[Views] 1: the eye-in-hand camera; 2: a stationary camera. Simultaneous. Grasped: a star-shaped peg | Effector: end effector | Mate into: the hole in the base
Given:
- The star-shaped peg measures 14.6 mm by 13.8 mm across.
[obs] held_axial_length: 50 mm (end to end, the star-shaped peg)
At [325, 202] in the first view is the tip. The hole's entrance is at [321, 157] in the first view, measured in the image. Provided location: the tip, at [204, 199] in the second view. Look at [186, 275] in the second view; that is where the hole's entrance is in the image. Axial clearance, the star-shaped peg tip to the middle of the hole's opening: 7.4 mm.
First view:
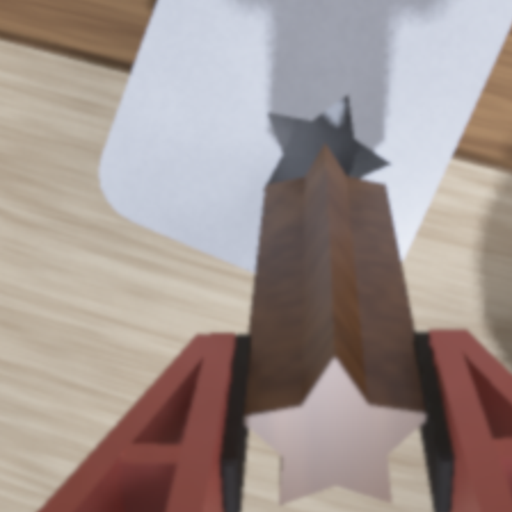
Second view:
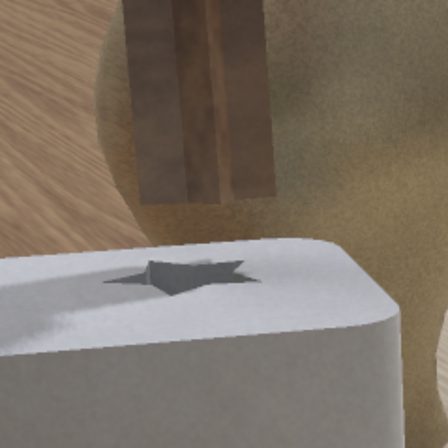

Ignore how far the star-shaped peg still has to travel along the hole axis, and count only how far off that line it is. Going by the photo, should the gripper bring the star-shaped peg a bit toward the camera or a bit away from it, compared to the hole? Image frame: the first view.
A bit toward the camera, 3.1 mm.

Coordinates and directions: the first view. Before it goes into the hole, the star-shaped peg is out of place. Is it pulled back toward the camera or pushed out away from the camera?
Pushed out

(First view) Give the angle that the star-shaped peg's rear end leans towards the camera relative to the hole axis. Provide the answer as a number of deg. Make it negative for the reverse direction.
-1

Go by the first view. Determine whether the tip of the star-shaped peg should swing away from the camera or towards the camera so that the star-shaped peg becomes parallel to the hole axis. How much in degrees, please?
1° away

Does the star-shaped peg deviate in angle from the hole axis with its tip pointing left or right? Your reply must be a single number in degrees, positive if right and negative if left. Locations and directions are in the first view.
-6

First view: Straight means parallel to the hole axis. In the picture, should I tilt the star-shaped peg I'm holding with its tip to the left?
No

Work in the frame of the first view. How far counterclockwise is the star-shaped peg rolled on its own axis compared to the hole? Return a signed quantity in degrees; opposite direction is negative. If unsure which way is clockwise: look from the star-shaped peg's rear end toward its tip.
23

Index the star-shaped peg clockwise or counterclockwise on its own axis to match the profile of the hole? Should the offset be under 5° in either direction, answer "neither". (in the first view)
clockwise
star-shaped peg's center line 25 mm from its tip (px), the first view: [329, 295]
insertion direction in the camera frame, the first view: [0.10, -0.23, 0.97]
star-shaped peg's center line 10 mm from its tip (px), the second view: [196, 101]
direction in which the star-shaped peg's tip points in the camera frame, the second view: [0.03, 0.95, 0.31]
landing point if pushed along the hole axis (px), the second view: [209, 268]
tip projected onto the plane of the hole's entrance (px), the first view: [330, 184]
